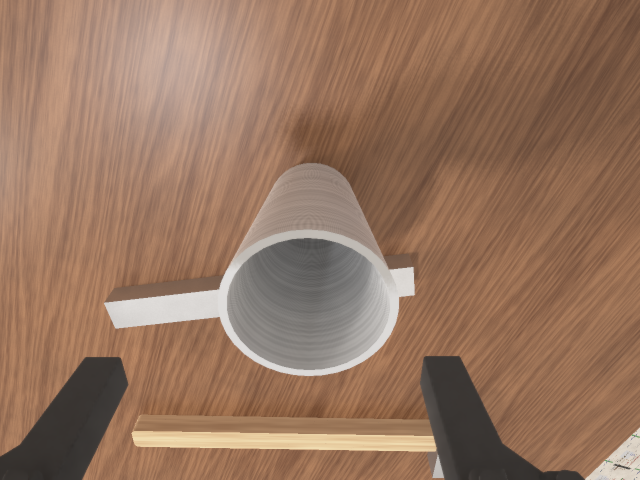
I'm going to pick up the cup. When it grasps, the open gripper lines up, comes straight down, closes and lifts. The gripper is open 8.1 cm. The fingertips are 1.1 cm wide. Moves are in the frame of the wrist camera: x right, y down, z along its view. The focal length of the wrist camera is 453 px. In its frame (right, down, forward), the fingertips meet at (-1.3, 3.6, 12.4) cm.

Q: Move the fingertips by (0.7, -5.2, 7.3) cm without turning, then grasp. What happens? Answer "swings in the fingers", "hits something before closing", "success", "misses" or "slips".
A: slips

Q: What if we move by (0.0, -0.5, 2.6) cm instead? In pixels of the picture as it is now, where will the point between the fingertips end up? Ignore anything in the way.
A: (281, 335)

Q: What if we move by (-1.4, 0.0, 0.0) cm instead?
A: (222, 371)
